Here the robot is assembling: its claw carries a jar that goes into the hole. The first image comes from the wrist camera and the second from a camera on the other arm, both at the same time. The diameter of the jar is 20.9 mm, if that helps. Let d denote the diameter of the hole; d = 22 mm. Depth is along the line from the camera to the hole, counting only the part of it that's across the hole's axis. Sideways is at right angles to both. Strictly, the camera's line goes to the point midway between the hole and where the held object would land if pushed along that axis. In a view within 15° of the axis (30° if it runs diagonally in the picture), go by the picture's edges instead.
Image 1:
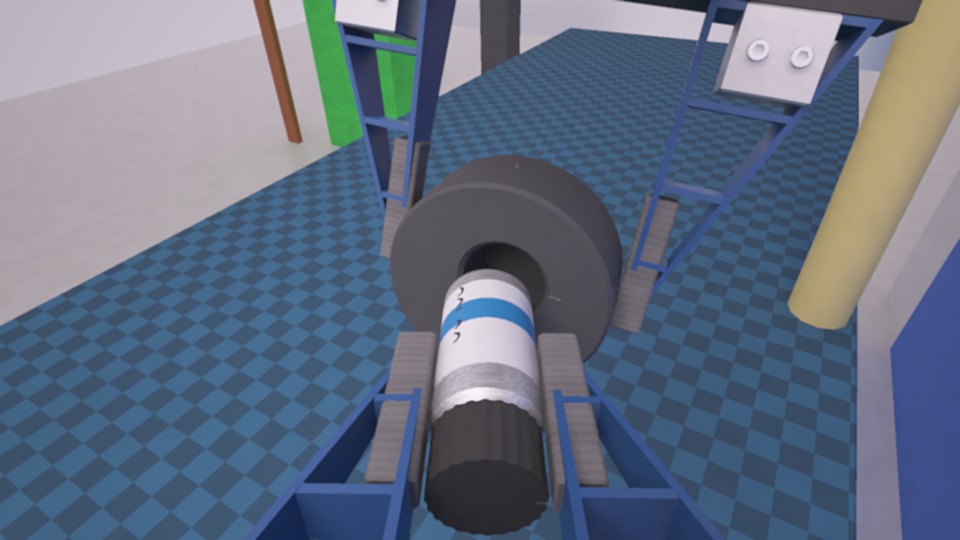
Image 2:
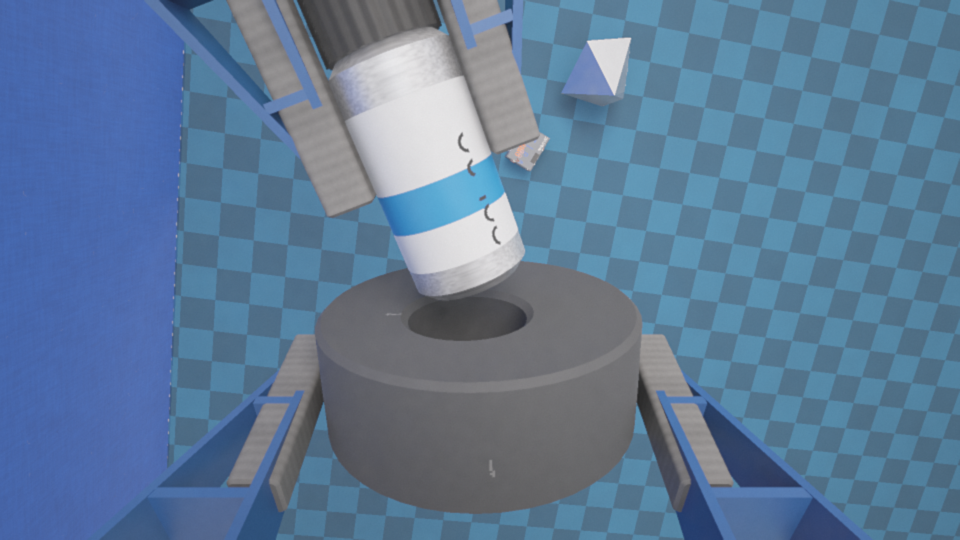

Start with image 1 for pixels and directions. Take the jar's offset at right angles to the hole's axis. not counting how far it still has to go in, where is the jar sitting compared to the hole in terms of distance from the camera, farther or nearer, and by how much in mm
farther, 2.1 mm
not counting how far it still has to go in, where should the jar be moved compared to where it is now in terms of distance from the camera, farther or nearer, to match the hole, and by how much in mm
nearer, 2.1 mm
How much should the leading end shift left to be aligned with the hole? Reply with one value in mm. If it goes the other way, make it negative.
-0.9
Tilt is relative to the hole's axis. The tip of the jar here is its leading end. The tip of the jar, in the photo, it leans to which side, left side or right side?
left
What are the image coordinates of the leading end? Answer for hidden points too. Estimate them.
(487, 300)
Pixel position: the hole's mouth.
(501, 284)
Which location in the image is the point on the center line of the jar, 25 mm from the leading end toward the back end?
(487, 372)
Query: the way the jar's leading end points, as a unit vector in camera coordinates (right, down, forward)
[0.02, -0.53, 0.85]
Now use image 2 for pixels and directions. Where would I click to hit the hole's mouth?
(467, 311)
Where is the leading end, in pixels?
(474, 277)
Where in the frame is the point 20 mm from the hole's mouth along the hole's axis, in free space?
(463, 204)
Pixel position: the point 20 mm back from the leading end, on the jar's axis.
(434, 175)
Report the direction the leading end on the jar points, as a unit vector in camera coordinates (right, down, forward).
[0.34, 0.89, 0.30]
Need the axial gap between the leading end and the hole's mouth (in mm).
6.0
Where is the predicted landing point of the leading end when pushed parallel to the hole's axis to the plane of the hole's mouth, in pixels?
(475, 308)
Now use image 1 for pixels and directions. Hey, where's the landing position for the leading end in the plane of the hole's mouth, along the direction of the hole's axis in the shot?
(495, 288)
